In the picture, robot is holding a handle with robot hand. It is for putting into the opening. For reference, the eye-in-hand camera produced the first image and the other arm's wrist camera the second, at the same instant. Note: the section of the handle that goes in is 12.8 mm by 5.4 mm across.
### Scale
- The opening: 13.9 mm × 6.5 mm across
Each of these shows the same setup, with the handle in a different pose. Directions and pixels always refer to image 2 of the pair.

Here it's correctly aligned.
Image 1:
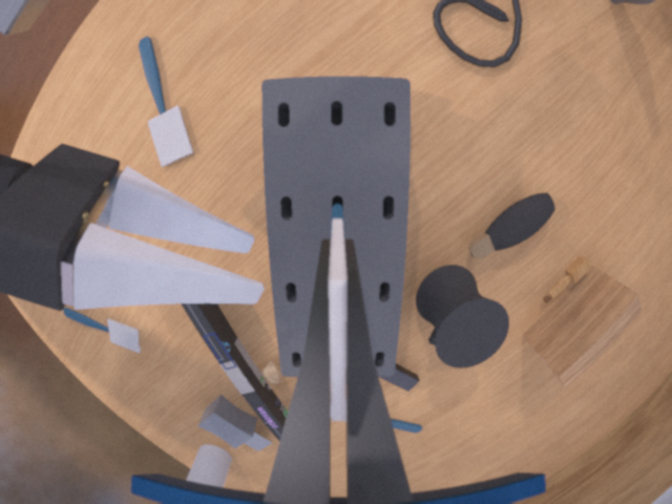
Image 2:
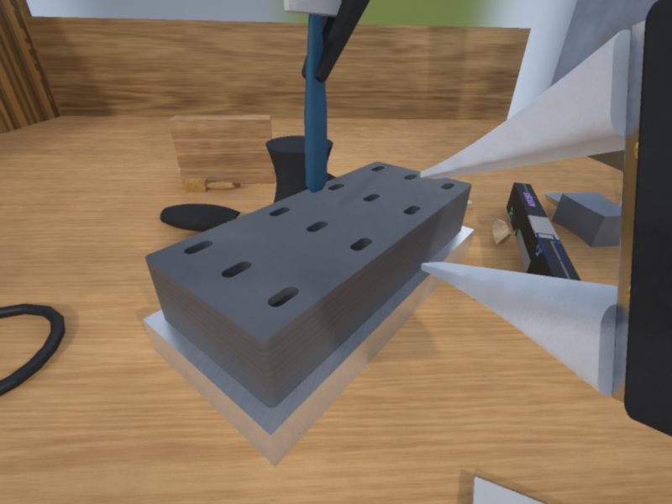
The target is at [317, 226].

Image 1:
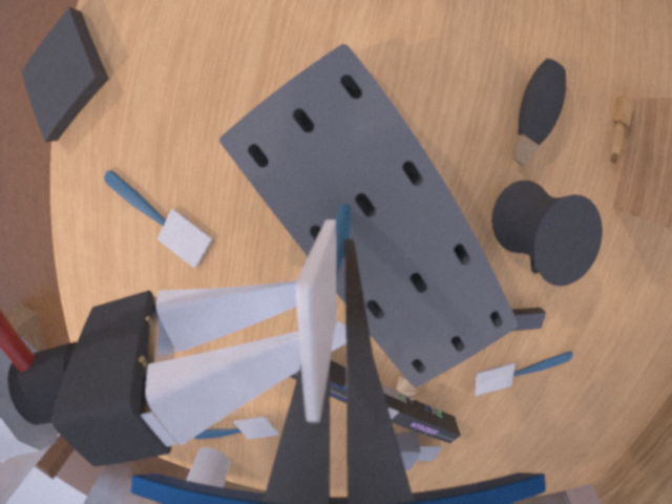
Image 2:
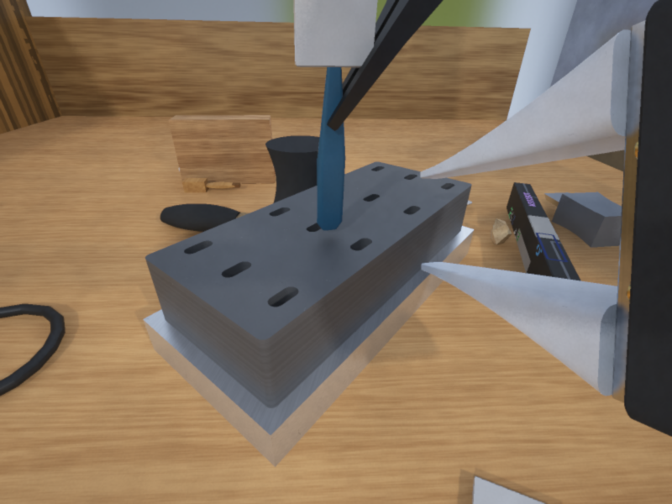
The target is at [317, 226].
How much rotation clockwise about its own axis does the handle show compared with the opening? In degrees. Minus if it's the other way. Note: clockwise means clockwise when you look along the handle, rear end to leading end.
35.5
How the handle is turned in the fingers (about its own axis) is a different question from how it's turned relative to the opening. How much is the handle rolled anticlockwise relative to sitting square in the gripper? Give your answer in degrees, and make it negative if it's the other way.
0.0
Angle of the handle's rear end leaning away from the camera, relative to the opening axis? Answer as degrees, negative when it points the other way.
-2.6
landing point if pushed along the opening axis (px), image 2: [329, 234]
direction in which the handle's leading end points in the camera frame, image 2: [-0.04, 0.83, 0.56]

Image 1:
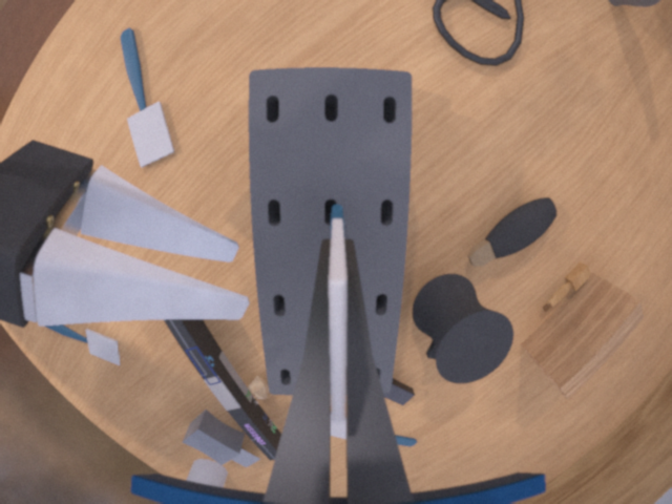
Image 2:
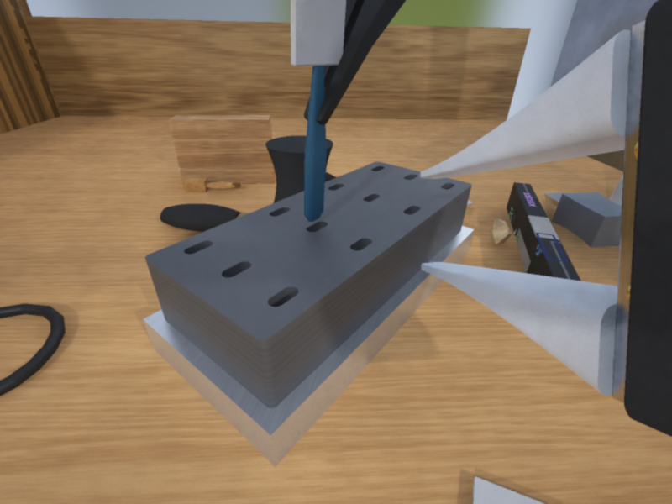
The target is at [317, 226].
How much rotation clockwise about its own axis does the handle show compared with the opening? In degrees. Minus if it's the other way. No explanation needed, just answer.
-0.9
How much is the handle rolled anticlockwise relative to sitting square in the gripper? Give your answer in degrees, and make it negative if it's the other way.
0.0
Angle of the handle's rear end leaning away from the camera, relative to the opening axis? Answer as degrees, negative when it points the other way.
-0.9
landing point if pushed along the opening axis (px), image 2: [313, 224]
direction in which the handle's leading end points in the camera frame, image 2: [-0.06, 0.84, 0.53]

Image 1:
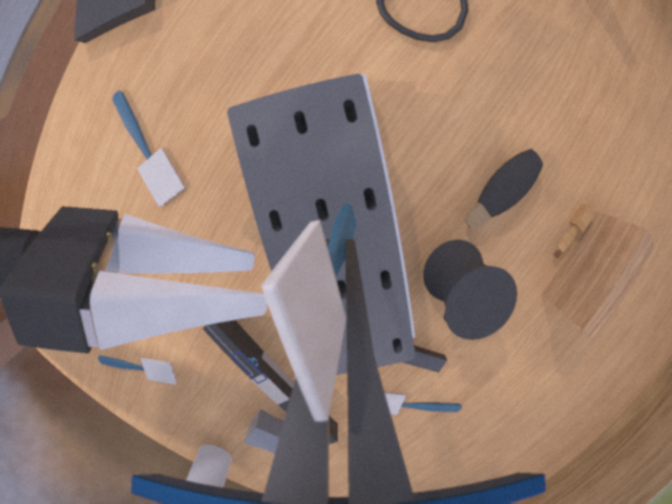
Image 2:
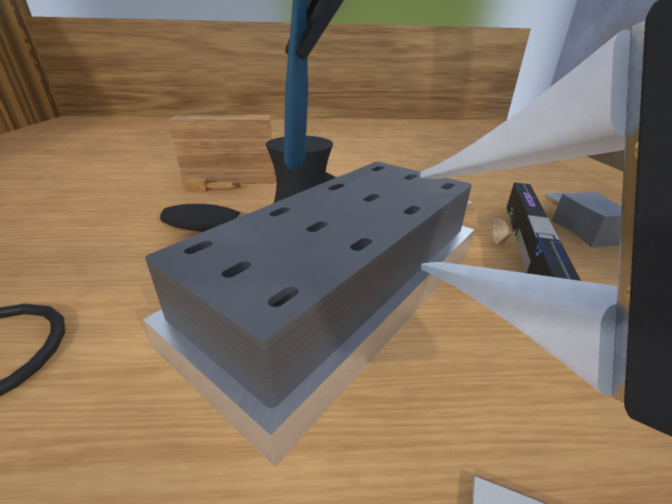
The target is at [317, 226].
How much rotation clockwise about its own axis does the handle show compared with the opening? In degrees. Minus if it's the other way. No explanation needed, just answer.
-1.0
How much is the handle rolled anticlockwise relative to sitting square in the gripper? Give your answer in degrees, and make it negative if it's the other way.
13.6
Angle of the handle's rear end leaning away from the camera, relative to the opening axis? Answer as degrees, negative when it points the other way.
-4.9
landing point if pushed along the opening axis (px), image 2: [296, 218]
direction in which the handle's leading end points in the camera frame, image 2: [-0.10, 0.80, 0.59]

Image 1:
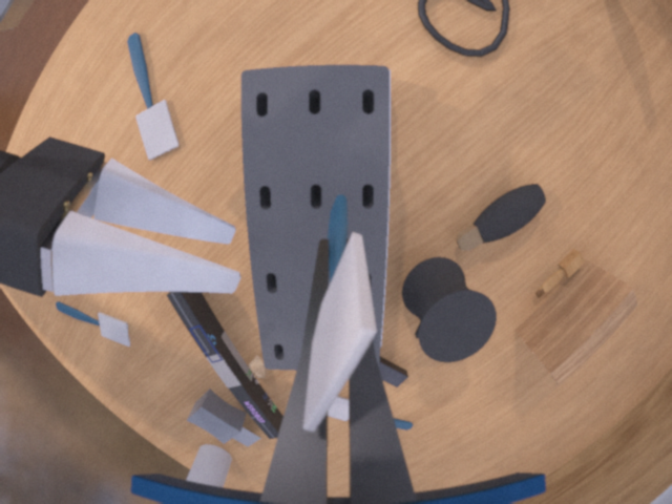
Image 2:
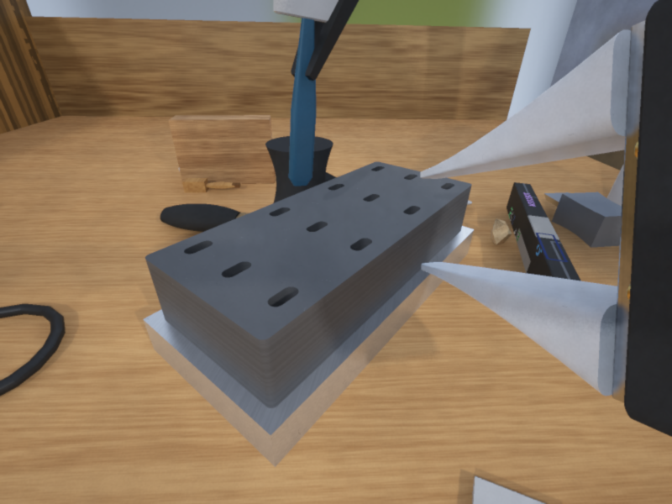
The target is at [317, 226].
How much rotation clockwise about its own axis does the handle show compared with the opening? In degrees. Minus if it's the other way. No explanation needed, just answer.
21.2
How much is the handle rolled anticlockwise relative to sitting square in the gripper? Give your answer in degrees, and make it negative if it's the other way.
-21.2
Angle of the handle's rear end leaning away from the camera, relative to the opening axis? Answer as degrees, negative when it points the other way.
4.1
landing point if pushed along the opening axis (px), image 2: [301, 219]
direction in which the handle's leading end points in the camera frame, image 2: [-0.09, 0.89, 0.45]
